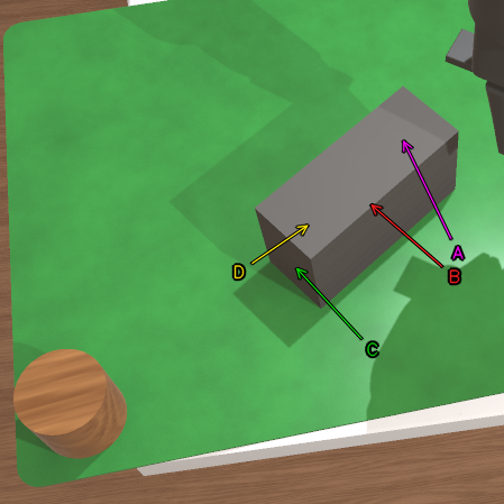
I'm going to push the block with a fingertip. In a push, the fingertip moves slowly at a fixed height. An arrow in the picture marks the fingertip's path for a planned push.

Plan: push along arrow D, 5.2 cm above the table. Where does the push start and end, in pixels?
From (251, 263) to (307, 225)

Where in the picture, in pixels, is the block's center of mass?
(361, 197)

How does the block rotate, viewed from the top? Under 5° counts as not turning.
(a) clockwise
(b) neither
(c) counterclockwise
b
